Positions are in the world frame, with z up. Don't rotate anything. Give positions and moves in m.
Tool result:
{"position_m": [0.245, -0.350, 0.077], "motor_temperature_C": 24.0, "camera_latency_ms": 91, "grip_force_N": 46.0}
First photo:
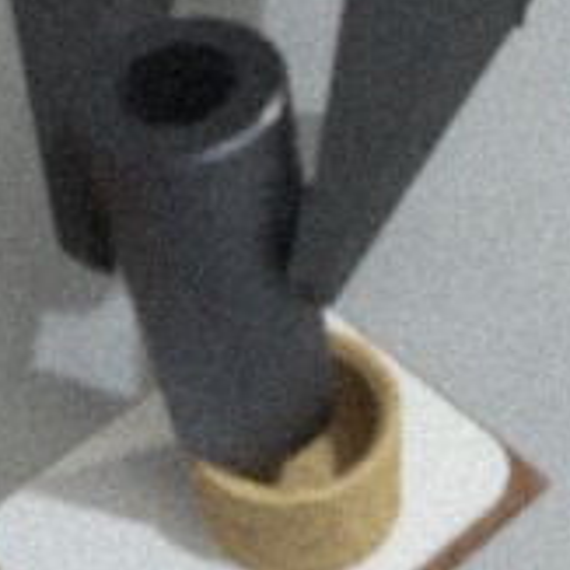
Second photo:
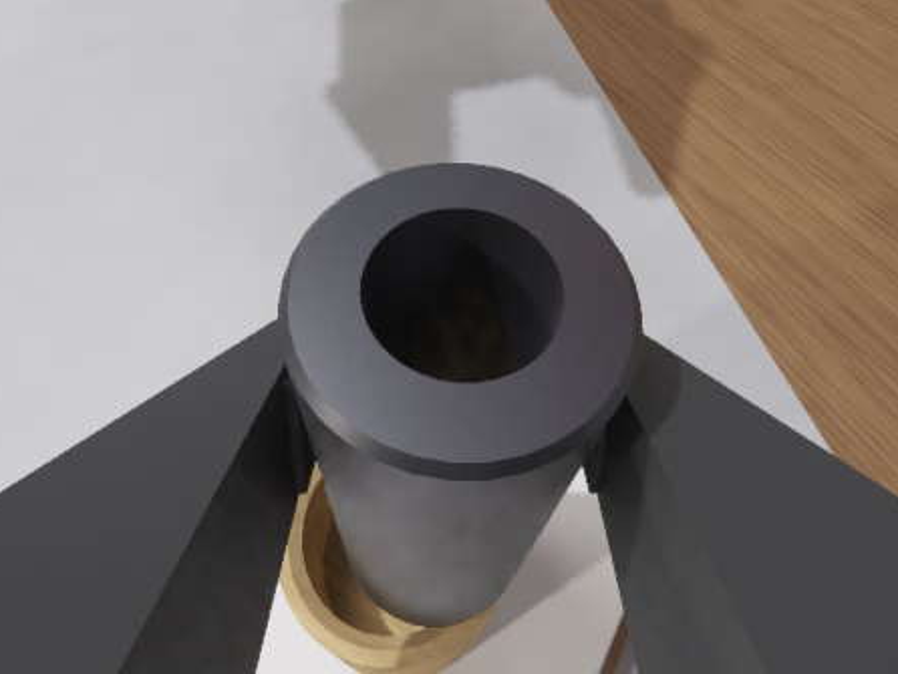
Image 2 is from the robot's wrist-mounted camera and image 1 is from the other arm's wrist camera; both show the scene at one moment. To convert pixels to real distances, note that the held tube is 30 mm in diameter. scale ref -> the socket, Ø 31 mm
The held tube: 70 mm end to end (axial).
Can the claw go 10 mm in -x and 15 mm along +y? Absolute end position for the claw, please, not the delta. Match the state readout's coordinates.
[0.235, -0.335, 0.077]
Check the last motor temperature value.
24.0 C
